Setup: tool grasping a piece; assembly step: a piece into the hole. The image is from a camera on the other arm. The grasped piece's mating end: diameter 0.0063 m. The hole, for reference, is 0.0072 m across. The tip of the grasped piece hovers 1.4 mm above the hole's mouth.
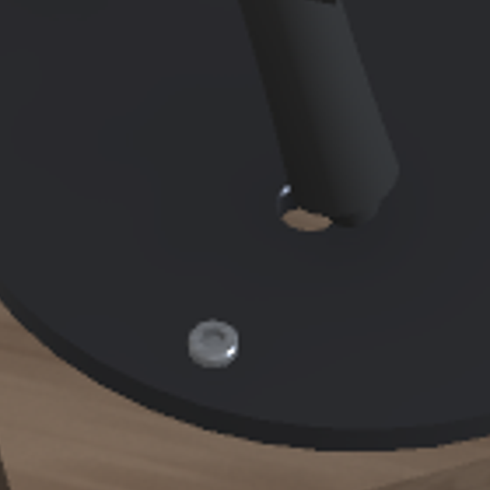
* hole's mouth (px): (308, 205)
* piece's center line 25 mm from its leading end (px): (302, 41)
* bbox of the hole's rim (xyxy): [278, 183, 338, 228]
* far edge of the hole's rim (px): (311, 183)
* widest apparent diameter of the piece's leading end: 54 px
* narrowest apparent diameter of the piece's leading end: 34 px
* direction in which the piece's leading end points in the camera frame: [0.22, 0.74, 0.63]
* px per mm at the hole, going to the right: 8.4
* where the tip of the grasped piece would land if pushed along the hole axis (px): (353, 217)
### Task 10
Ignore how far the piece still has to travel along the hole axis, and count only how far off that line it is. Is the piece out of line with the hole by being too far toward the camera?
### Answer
Yes
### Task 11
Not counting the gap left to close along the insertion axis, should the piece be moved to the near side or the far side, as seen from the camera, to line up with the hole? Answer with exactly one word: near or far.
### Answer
far
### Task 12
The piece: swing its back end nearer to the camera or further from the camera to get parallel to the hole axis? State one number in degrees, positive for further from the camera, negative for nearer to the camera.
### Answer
-6
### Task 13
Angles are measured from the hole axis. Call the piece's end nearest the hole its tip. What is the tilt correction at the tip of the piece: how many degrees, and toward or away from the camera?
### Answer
6° away from the camera
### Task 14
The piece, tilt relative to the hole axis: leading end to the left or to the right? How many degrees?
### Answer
right, 18°
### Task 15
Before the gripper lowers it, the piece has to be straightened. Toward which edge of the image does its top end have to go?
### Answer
Right
